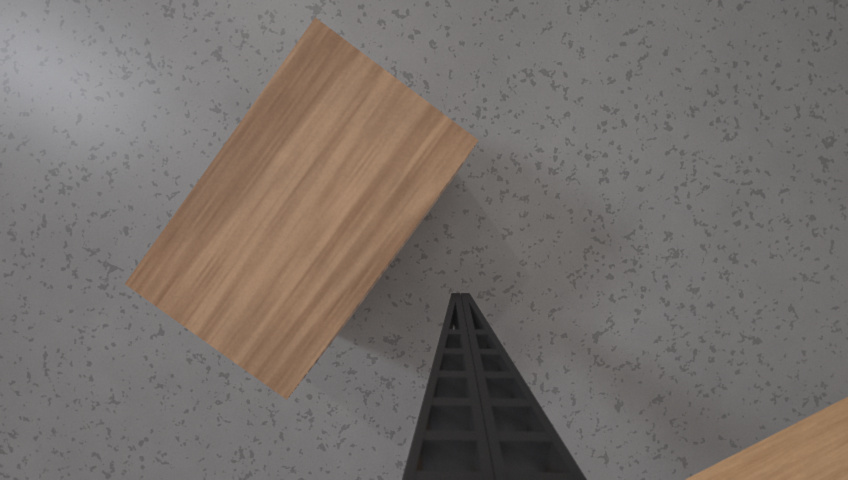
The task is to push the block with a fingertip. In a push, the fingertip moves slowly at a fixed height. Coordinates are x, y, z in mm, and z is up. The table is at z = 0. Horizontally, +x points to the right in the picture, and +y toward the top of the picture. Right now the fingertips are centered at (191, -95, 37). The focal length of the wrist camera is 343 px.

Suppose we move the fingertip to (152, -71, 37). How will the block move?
It slides along with almost no turn.

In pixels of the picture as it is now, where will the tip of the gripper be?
(346, 235)

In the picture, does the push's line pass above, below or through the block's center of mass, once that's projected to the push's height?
Through it
